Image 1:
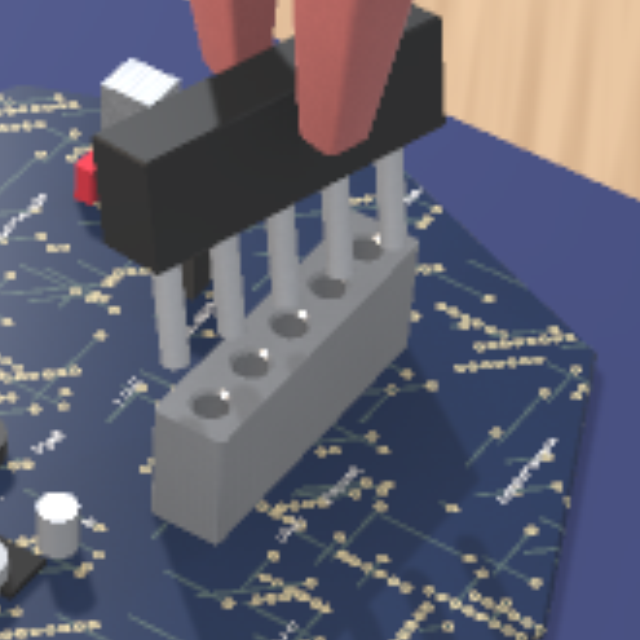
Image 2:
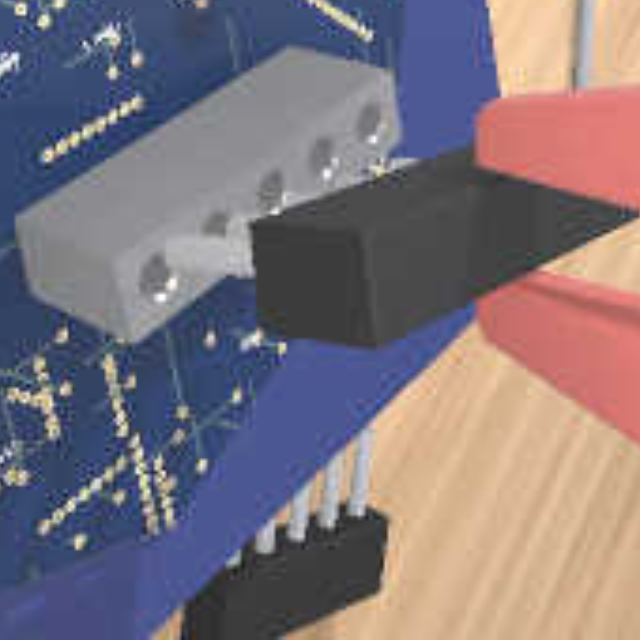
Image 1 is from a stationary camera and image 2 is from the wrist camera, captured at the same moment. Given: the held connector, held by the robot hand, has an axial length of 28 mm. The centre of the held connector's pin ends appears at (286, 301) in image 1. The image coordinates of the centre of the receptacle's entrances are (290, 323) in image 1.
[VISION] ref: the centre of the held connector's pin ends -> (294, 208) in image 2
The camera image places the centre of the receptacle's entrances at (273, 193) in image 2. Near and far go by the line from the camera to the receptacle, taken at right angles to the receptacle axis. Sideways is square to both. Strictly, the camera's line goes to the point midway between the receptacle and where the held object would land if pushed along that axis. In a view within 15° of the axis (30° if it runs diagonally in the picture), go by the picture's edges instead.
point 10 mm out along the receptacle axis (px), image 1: (295, 254)
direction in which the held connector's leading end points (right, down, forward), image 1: [0.08, 0.73, 0.68]
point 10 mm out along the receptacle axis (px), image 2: (345, 218)
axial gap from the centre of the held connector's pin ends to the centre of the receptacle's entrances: 4.0 mm
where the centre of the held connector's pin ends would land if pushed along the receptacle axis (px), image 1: (284, 328)

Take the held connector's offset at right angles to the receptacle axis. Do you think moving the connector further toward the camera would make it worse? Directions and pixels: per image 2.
Yes

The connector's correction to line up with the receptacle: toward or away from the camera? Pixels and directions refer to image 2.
Away
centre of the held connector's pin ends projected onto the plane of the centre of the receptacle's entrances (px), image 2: (266, 198)
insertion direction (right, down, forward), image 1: [-0.04, 0.61, 0.79]

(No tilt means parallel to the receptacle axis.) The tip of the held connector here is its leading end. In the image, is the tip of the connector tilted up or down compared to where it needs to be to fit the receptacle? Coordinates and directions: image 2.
down

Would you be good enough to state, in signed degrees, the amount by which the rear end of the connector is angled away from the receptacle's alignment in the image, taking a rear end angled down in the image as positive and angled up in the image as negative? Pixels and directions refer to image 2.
-10°
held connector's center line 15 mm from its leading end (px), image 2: (408, 216)

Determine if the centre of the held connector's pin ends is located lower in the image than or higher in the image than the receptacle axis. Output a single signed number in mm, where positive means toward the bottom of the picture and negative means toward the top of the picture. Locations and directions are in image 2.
0.7
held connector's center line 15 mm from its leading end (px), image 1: (277, 182)

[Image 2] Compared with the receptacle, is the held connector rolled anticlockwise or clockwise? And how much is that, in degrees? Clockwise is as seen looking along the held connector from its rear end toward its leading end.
16 deg clockwise

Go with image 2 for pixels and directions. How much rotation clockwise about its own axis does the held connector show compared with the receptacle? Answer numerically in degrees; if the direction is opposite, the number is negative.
16
